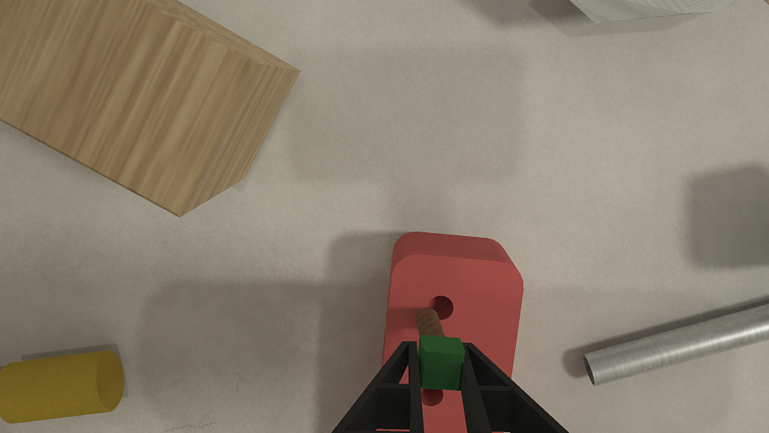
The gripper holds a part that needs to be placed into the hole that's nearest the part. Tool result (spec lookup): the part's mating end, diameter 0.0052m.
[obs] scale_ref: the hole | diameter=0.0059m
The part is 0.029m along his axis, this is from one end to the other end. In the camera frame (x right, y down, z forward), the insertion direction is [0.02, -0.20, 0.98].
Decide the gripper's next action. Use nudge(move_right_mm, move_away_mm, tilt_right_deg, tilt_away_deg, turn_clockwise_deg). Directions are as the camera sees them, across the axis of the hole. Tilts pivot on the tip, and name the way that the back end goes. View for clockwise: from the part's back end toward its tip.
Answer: nudge(3.4, -2.0, -3, 1, 0)
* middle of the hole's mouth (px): (440, 307)
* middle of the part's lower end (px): (427, 318)
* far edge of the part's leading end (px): (428, 329)
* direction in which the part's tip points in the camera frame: [-0.03, -0.17, 0.98]
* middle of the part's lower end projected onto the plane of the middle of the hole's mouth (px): (426, 318)
